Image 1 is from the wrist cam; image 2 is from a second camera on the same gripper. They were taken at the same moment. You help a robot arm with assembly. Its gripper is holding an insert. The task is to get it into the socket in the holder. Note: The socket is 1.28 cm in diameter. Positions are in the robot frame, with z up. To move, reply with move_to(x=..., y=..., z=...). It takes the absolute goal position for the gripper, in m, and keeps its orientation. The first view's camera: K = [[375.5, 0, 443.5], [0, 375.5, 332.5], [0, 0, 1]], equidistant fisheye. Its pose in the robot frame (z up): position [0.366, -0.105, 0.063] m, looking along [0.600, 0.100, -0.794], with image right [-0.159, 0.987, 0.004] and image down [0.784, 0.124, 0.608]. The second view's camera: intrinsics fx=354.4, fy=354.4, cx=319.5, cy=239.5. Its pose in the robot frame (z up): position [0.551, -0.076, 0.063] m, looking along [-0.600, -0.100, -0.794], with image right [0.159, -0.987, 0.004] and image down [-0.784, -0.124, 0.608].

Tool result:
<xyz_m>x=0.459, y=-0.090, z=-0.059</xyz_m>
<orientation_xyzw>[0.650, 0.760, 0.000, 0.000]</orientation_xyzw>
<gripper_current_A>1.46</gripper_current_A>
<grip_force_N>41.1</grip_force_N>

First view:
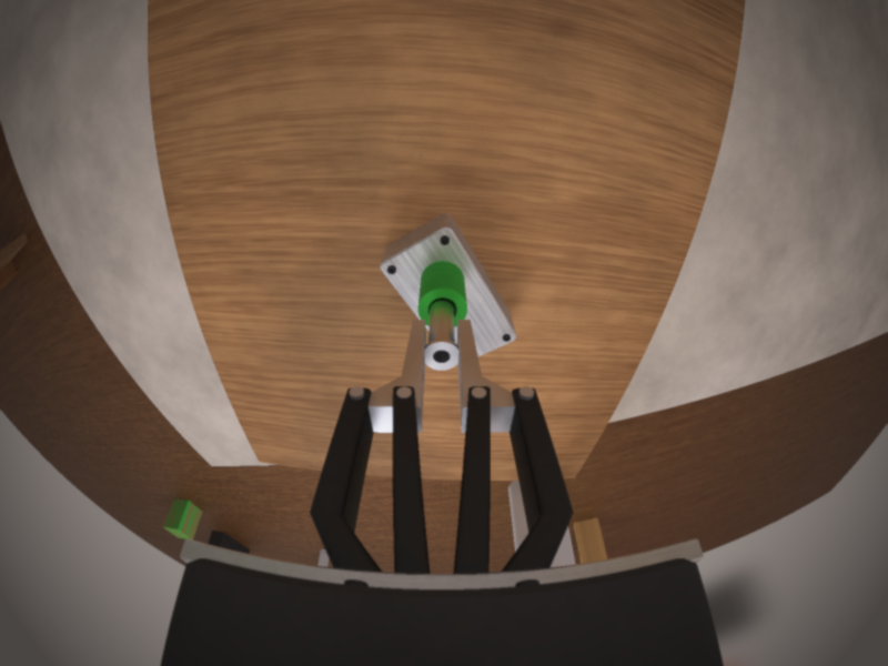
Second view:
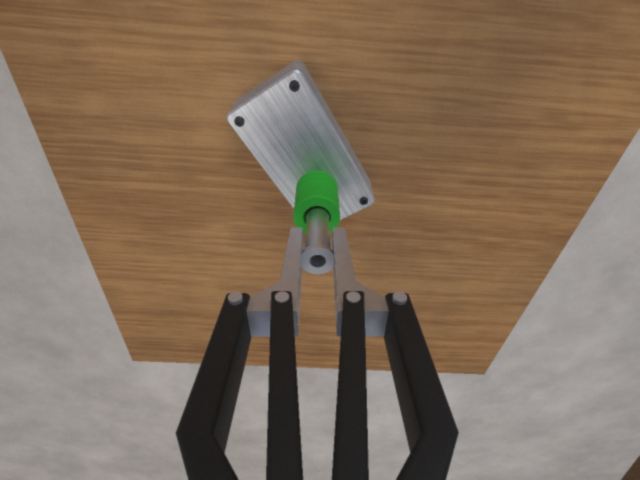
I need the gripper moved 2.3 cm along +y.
move_to(x=0.459, y=-0.067, z=-0.059)

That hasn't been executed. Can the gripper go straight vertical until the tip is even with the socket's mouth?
move_to(x=0.459, y=-0.090, z=-0.059)
